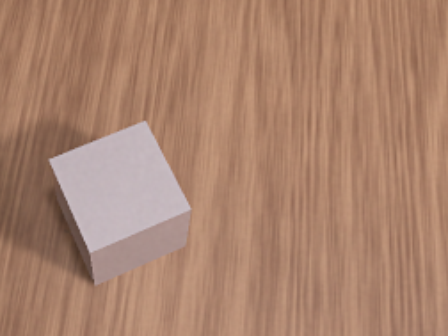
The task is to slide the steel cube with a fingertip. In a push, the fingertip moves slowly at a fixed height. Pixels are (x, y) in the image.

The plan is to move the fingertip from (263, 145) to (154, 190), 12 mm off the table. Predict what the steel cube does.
It slides along with almost no turn.

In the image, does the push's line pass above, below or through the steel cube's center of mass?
Through it

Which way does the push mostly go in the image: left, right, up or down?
left
